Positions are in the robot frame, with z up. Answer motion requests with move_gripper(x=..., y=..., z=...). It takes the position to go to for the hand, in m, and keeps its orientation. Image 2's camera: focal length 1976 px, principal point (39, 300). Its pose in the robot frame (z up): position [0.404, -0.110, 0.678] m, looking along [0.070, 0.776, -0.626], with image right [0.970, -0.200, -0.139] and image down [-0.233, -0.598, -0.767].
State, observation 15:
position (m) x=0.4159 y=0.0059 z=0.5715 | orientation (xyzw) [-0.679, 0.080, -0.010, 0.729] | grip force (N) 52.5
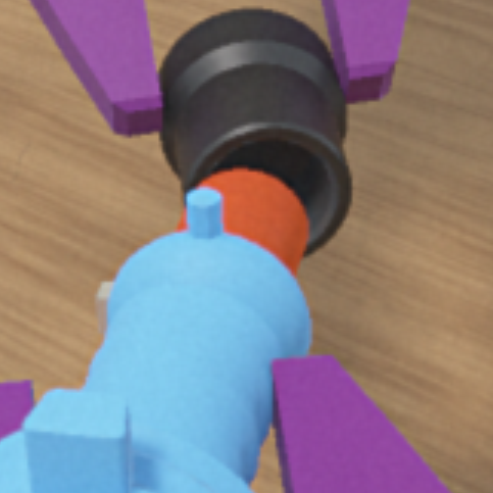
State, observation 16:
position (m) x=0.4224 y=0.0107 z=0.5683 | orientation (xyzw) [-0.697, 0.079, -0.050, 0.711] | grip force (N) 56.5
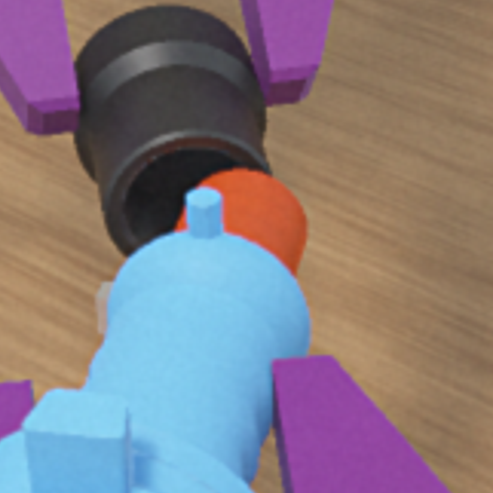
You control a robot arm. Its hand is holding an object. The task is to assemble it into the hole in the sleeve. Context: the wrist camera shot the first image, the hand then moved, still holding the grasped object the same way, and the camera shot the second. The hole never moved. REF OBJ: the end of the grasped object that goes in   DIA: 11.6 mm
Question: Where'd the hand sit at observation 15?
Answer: x=0.4159 y=0.0059 z=0.5715

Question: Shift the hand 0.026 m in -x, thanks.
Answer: move_gripper(x=0.3964, y=0.0107, z=0.5683)
